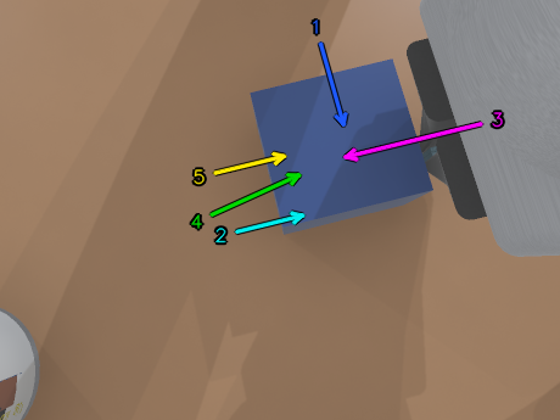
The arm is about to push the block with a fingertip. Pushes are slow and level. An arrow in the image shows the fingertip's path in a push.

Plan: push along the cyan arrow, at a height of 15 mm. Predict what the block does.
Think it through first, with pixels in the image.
The push goes from (237, 231) to (302, 215).
In the image, it goes mostly right.
The center of mass is at (333, 153). Projected to the push's height, it's at (331, 158).
The push's line passes below the center of mass.
Pushing right, below the center of mass, turns it counterclockwise.
Answer: It slides, and turns counterclockwise by about 10° (seen from above).
